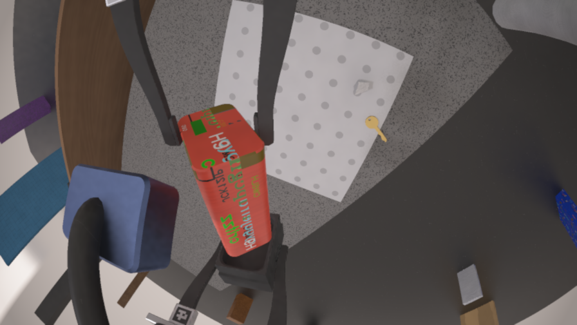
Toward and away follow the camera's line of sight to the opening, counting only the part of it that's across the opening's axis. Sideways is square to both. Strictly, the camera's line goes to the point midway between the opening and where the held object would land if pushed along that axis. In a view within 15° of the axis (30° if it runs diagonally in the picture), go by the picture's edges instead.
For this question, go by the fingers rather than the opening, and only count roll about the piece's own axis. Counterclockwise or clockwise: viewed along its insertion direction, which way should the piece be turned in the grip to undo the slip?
It should be turned clockwise in the grip.

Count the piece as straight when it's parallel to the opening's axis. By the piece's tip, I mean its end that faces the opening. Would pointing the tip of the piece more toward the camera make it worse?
No

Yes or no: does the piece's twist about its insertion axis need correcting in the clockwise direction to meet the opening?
Yes

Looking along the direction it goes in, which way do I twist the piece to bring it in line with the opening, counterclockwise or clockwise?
Twist it 40° clockwise.

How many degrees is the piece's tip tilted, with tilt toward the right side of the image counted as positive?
-2°

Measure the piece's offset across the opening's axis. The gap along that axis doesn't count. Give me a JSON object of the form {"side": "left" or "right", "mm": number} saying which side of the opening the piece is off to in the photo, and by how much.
{"side": "left", "mm": 3.1}

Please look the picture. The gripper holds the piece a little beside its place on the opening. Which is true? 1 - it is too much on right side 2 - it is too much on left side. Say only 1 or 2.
2

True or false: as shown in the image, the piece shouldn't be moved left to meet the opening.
True
